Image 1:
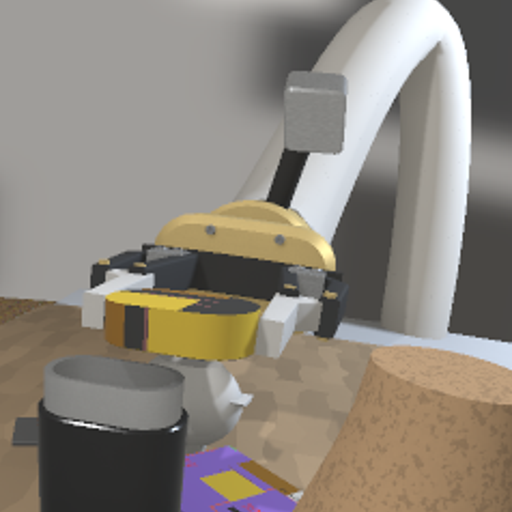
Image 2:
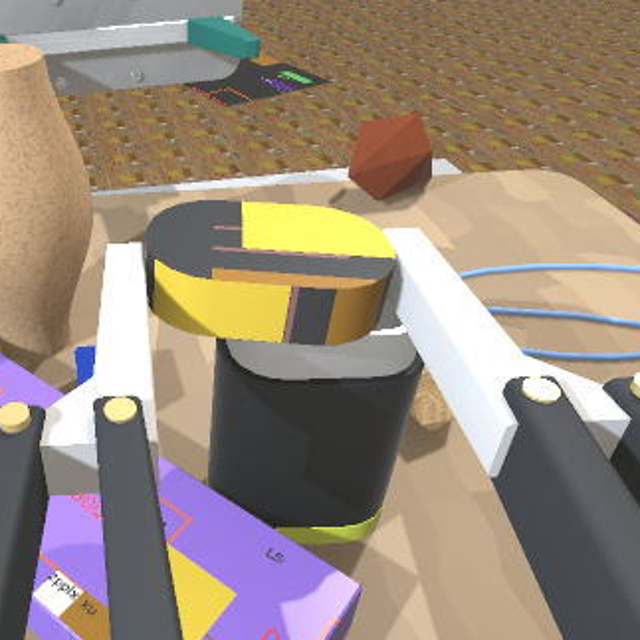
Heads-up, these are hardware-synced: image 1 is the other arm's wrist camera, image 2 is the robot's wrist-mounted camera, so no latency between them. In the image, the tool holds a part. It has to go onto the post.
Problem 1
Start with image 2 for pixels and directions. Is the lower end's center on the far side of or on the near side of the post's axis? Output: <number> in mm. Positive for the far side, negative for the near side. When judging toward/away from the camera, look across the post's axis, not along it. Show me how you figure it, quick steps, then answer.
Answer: Image 2: lower end at (259, 294), post at (325, 299)
Image 1: lower end at (179, 342), post at (113, 371)
Let g be the gap along the axis, d the offset away from image 2's camera, and s the offset to the right in image 2
s ≈ -13.8 mm
In image 2 it looks -1.2 mm out along the axis: 0.82 g + 0.57 d + 0.03 s = -1.2
In image 1 it looks 9.9 mm out along the axis: 0.95 g - 0.25 d + 0.18 s = 9.9
Solving: g = 9.2 mm, d = -14.6 mm
Final answer: -14.6
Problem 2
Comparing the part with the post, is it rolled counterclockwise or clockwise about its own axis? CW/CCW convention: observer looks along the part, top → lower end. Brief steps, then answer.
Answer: Across its lower end, its midline runs from (144, 286) to (378, 303)
Matched to the post, that would run from (144, 295) to (374, 294)
So it's rolled about 8° clockwise
Final answer: clockwise
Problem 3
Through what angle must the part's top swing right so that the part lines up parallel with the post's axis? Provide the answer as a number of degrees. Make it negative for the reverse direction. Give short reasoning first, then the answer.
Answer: Lower end at (259, 294)
10 mm back along its center line: (265, 253)
If it were straight, that would be at (263, 253)
The difference has a component of 1.6 px right
At about 5.17 px/mm, that's 1.6 / 5.17 = 0.3 mm
Its top leans asin(0.3 / 10) = 2° that way, so its lower end points left
Final answer: -2
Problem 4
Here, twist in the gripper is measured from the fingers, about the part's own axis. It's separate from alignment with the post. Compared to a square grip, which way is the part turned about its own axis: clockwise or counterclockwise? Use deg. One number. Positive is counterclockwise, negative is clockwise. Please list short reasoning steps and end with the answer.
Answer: Across its lower end, its midline runs from (144, 286) to (378, 303)
Square in the fingers, that would run from (144, 295) to (374, 294)
So it's rolled about 8° clockwise
Final answer: -8
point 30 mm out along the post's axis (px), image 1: (119, 273)
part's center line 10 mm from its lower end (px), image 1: (181, 310)
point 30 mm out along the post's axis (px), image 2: (346, 177)
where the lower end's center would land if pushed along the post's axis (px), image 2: (255, 329)
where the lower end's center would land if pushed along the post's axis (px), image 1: (177, 370)
